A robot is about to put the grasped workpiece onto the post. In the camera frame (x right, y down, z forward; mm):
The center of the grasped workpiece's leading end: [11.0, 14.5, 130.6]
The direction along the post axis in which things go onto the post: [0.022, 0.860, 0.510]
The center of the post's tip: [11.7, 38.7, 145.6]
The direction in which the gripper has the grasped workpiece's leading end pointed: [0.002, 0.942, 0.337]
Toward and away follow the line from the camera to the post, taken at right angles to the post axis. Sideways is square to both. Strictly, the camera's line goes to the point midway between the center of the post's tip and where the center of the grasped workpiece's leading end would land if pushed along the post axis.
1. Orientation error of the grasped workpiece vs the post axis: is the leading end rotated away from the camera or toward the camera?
Toward
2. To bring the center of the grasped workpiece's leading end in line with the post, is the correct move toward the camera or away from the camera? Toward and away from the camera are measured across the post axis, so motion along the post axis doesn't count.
Away
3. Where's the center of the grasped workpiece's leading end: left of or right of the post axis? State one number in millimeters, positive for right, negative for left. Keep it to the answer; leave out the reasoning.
0.0
